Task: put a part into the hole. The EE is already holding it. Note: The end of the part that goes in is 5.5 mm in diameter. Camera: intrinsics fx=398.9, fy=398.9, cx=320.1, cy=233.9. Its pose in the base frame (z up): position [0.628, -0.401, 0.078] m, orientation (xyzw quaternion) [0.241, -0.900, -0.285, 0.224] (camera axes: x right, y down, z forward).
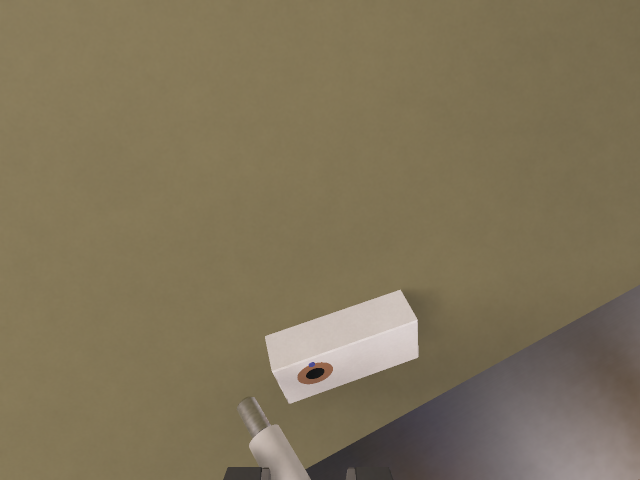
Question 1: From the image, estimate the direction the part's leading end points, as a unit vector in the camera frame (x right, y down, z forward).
[-0.57, -0.56, 0.61]
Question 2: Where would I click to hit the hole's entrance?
(315, 373)
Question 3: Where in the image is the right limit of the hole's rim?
(324, 370)
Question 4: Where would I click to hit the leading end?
(244, 401)
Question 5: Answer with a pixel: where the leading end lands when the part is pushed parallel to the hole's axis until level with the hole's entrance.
(241, 374)
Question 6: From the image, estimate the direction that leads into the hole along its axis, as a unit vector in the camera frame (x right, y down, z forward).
[-0.27, -0.62, 0.74]
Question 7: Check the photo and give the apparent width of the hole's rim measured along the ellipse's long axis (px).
19 px
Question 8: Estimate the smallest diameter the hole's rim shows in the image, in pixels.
10 px
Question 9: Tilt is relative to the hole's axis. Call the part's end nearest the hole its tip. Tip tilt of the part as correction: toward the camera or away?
As correction, the tip should be tilted 3.1° away from the camera.
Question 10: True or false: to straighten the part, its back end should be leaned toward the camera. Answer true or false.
true
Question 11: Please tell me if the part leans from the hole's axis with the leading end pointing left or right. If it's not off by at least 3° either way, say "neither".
Left
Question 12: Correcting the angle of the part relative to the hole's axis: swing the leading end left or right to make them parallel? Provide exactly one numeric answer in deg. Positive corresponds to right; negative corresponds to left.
19.1
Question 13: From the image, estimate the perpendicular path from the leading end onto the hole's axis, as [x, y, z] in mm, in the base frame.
[-23.2, -5.2, 0.0]
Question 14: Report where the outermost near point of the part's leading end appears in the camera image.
(243, 398)
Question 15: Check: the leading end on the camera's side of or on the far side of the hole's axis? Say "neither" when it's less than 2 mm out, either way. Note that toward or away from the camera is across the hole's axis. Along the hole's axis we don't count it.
Camera's side
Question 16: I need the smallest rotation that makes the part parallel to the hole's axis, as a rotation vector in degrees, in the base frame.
[-10, 17, 0]
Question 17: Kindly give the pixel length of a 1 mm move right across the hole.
3.2
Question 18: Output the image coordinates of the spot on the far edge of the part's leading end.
(245, 404)
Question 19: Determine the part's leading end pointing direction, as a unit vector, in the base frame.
[0.29, 0.16, -0.94]
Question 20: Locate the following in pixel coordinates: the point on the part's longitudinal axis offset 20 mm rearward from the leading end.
(282, 469)
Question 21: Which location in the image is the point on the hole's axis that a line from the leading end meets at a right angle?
(322, 398)
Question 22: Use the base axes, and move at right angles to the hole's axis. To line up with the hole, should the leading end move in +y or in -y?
-y
